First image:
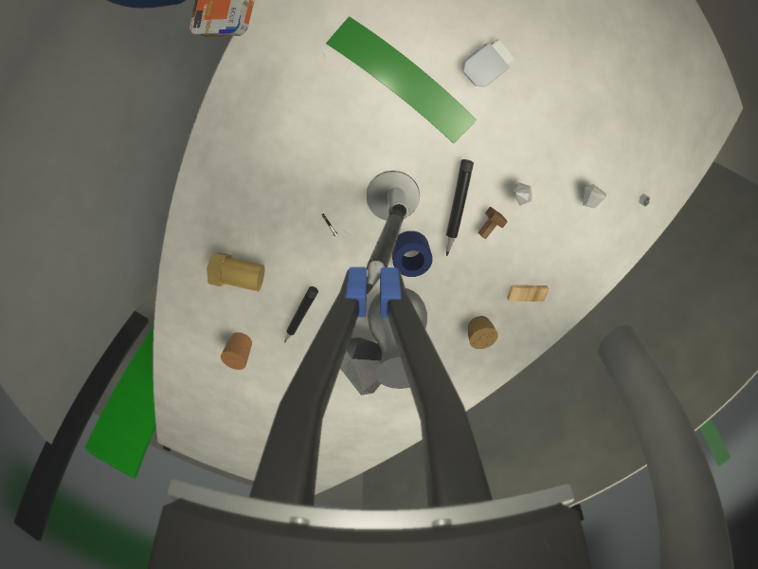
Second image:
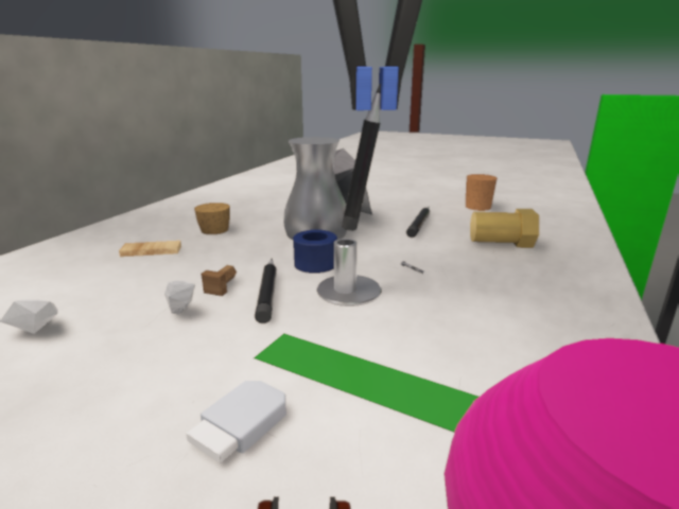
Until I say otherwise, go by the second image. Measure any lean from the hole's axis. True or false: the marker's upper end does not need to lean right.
true

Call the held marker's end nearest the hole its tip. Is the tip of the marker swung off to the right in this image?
No.

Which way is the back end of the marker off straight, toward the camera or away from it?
Away from the camera, by 2°.

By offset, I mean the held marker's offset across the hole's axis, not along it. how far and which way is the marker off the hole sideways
2.3 mm right

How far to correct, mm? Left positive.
2.3 mm
